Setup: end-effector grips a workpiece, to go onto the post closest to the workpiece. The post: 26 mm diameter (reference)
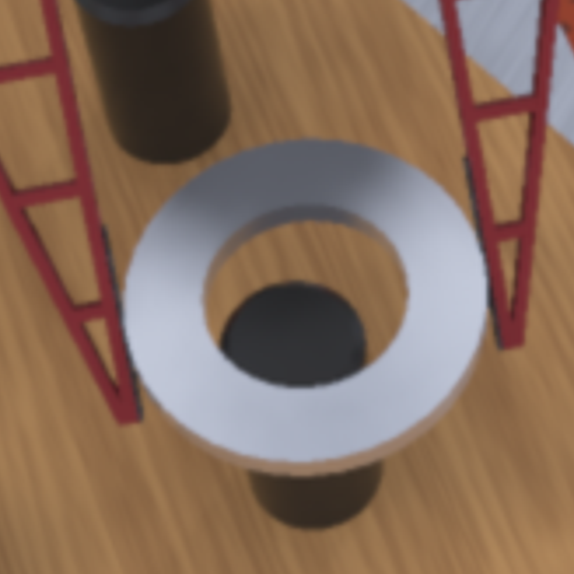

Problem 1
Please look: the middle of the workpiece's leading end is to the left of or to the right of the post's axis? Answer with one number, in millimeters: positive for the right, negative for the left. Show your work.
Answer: Leading end at (308, 310), post at (291, 341)
Gap along the axis ≈ 5.7 mm
Pushed straight on, it lands at (310, 325)
Its miss has a component of 21.6 px to the right
Scale that way ≈ 5.74 px/mm
Offset = 21.6 / 5.74 = 3.8 mm
Answer: +3.8
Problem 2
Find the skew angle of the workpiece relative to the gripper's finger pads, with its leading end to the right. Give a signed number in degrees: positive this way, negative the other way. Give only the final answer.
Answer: 0
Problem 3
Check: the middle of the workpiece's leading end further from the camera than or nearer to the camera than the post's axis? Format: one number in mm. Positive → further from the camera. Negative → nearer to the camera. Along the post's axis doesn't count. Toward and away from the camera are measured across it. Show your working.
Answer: Leading end at (308, 310), post at (291, 341)
Gap along the axis ≈ 5.7 mm
Pushed straight on, it lands at (310, 325)
Its miss has a component of 11.6 px further from the camera
Scale that way ≈ 5.09 px/mm
Offset = 11.6 / 5.09 = 2.3 mm
Answer: +2.3
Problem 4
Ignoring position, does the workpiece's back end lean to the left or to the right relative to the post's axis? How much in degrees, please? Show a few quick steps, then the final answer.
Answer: Leading end at (308, 310)
10 mm back along its center line: (303, 284)
If it were straight, that would be at (303, 284)
The difference has a component of 0.1 px to the left
At about 5.89 px/mm, that's 0.1 / 5.89 = 0.0 mm
Its back end leans asin(0.0 / 10) = 0° that way
Answer: 0°
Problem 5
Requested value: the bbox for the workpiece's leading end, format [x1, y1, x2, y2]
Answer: [129, 156, 487, 476]
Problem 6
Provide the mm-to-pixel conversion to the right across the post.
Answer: 5.7
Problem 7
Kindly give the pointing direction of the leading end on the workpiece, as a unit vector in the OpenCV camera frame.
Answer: [0.01, 0.50, 0.86]
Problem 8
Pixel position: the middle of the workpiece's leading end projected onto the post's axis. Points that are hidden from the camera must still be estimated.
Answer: (288, 326)
